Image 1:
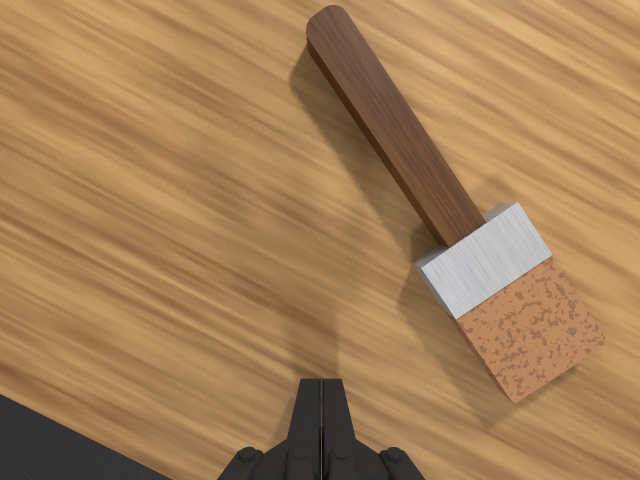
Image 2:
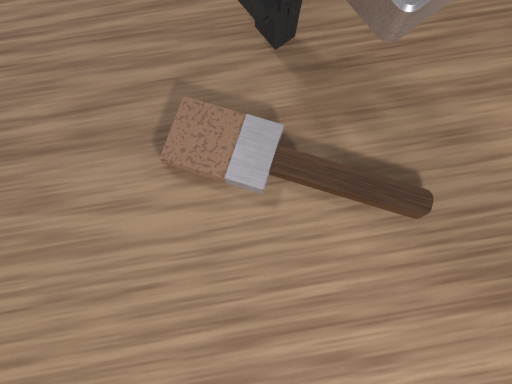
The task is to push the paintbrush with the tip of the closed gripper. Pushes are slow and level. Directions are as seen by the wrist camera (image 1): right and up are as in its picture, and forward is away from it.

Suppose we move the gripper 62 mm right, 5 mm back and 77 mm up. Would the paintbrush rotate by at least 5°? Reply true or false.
false
